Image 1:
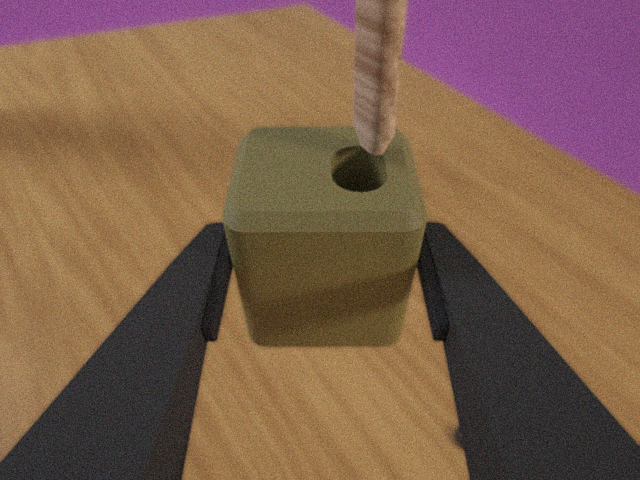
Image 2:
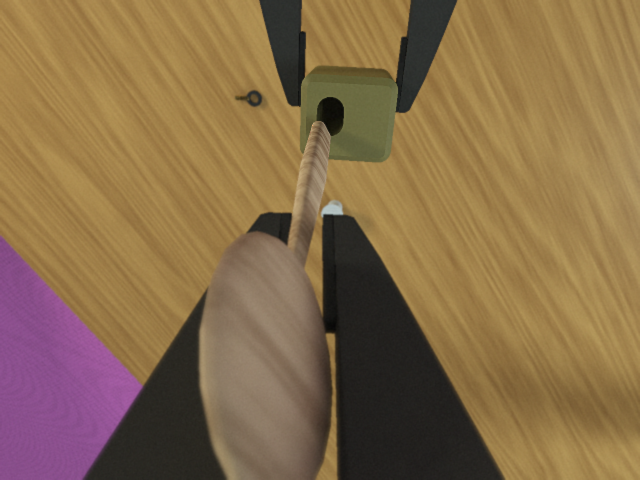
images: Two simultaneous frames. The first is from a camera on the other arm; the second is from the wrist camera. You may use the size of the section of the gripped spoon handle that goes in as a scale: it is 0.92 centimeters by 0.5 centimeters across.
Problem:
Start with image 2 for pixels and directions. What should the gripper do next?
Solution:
Twist the gripped spoon handle 31° clockwise, as seen from its tail end. Move the gripped spoon handle 3 mm to the right and 5 mm toward the top of the picture. Then slide it straight in.

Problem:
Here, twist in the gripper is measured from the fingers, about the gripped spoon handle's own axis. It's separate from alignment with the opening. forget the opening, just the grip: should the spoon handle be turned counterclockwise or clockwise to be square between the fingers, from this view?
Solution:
clockwise

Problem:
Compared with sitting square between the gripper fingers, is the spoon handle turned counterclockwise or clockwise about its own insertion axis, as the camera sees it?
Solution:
Counterclockwise
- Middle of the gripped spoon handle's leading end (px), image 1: (372, 147)
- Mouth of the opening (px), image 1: (358, 167)
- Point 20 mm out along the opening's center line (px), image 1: (365, 59)
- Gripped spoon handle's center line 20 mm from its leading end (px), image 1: (378, 38)
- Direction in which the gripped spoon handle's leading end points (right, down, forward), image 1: [0.03, 0.71, 0.70]
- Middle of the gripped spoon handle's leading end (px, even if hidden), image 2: (321, 130)
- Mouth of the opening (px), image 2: (330, 116)
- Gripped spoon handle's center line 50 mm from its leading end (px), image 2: (313, 173)
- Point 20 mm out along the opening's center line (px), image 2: (326, 128)
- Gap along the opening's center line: 1 mm
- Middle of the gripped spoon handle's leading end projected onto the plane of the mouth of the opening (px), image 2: (322, 129)
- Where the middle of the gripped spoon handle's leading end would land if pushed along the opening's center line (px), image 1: (371, 152)
